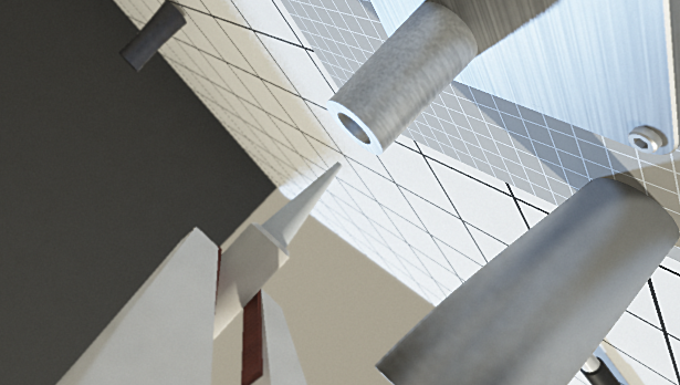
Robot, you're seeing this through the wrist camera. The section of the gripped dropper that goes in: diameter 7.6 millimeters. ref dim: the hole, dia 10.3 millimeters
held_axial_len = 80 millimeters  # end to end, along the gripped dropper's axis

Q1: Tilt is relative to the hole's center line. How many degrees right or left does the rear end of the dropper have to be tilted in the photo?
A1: 2° left.
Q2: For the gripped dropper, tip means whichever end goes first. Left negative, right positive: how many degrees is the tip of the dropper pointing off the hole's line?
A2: -2°
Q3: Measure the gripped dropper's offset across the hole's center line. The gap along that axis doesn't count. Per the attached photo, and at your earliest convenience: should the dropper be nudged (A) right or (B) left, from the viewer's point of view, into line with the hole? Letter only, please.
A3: B
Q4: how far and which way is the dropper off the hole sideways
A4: 3 mm right
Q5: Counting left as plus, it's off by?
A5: -3 mm
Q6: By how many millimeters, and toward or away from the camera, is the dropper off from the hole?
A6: 2 mm toward the camera.
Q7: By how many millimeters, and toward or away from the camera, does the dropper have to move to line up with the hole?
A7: 2 mm away from the camera.
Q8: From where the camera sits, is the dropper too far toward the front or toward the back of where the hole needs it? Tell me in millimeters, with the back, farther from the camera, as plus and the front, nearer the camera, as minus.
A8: -2 mm
